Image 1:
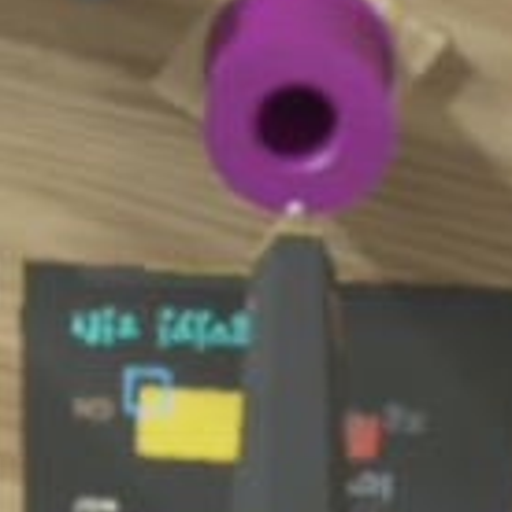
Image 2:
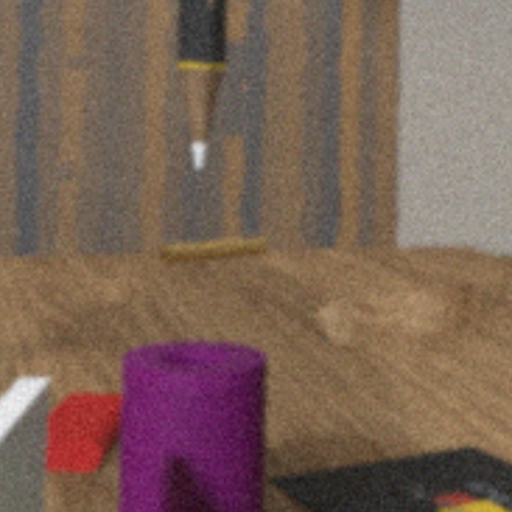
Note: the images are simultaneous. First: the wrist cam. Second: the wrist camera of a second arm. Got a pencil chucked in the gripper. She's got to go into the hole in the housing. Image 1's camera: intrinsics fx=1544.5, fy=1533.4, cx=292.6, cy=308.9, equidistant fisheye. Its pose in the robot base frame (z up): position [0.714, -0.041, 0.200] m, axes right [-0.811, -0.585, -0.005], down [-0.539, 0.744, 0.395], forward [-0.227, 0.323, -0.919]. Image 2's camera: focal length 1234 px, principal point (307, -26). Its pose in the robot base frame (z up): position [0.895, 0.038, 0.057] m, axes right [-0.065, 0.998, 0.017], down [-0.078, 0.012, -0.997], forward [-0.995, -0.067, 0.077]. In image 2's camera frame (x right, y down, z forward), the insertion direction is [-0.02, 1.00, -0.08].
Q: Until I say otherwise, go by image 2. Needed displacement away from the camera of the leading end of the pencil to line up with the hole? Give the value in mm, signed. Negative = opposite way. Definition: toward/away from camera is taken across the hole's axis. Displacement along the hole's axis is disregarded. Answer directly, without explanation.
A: 0.1
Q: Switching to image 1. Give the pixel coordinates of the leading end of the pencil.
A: (295, 207)
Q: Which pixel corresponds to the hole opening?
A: (297, 127)
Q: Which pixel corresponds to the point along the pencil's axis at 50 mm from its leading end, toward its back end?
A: (293, 413)
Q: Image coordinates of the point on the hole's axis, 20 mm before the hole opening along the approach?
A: (296, 175)
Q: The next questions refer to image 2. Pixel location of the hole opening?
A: (195, 356)
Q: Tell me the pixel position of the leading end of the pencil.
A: (199, 168)
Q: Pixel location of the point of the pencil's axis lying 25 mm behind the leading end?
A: (202, 22)
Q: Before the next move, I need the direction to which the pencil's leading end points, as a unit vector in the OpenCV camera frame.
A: [-0.02, 1.00, -0.08]
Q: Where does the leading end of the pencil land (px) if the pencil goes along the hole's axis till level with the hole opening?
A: (194, 356)
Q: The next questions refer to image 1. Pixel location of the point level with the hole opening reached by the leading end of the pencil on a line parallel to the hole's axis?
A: (296, 126)
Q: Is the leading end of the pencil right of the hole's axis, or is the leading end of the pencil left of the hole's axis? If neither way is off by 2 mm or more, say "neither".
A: neither
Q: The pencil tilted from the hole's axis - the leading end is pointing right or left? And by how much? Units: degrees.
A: 0.0 degrees
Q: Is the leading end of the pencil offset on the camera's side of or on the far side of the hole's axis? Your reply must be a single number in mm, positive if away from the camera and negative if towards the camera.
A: -0.1
